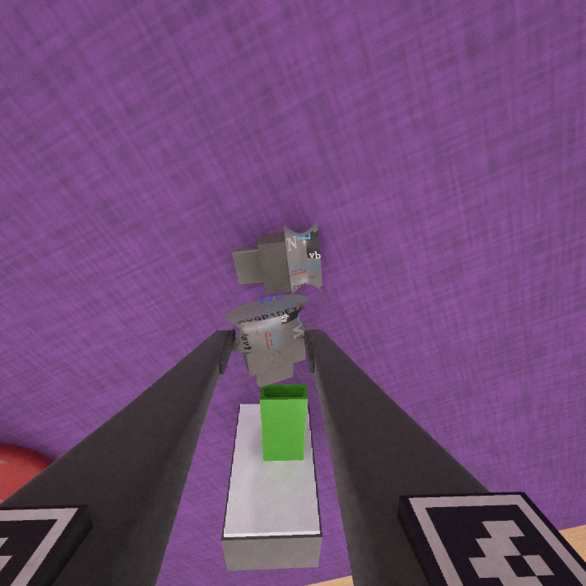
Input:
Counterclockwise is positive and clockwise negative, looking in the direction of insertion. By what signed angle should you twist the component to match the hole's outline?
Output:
-19°
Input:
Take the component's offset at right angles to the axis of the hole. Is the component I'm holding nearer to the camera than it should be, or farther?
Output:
It's nearer than it should be.
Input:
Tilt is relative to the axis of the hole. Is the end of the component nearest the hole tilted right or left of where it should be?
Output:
right
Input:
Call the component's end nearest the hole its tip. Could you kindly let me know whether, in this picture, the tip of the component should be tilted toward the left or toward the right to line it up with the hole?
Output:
The tip should be tilted toward the left.
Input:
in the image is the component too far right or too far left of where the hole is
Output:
too far left
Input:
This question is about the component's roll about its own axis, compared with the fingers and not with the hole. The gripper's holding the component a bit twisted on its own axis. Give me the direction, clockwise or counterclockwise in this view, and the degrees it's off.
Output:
Counterclockwise, 19°
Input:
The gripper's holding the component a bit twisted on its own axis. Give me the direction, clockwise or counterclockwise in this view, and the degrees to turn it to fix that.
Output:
Clockwise, 19°
